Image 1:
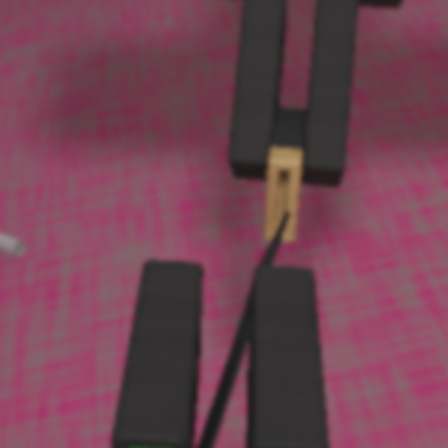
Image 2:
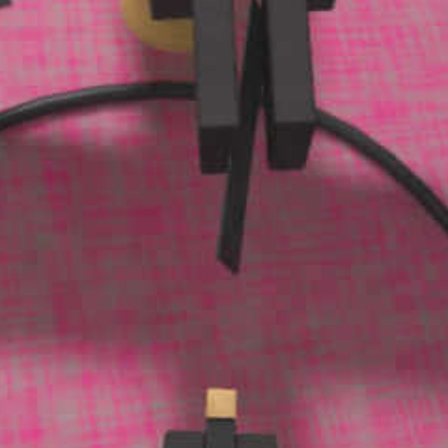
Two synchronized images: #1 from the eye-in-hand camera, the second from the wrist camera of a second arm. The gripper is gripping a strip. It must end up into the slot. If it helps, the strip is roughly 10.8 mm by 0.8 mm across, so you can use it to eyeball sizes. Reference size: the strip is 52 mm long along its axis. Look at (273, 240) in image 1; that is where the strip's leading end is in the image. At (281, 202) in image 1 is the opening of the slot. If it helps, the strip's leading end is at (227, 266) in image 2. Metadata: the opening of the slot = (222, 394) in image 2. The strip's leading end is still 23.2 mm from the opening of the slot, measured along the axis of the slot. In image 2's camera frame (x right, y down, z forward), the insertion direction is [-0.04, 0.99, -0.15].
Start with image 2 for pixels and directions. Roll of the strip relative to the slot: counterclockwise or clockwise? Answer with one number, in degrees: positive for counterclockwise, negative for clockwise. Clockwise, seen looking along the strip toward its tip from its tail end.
-20
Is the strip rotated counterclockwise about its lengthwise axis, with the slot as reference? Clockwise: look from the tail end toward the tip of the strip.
No
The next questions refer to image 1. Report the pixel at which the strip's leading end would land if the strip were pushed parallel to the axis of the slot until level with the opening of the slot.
(283, 169)
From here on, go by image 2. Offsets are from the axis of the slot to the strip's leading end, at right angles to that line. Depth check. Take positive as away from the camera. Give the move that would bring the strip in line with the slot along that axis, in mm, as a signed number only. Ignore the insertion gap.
+6.1
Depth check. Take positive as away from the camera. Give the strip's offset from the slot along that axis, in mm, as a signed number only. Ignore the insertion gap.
-6.1
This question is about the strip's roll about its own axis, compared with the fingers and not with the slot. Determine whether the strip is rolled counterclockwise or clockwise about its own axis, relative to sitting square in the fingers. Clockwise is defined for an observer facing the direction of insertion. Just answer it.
Clockwise
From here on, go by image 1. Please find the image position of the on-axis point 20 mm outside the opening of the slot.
(273, 264)
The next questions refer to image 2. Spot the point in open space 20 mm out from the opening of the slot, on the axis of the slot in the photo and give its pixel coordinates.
(225, 292)
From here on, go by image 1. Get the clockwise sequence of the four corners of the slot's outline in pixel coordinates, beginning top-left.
(278, 170), (289, 171), (285, 233), (273, 232)
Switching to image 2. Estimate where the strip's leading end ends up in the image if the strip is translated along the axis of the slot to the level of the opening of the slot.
(222, 390)
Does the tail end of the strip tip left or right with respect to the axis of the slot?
Right
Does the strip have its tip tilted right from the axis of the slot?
No
